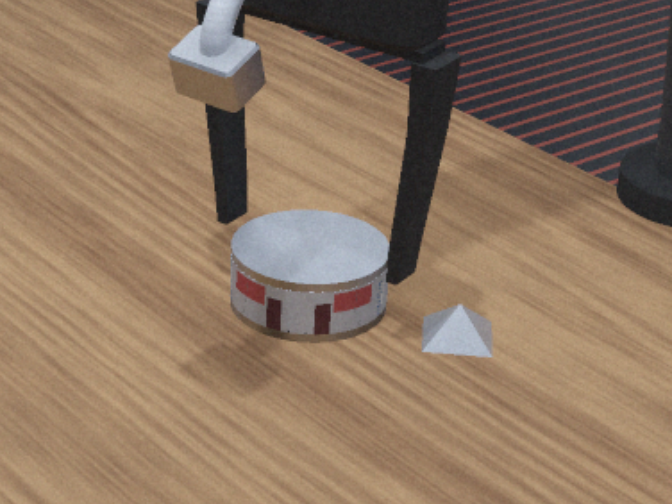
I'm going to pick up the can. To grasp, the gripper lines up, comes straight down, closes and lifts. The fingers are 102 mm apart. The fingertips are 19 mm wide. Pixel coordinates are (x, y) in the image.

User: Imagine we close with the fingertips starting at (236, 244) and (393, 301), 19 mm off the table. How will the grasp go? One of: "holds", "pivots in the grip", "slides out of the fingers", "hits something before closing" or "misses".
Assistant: holds
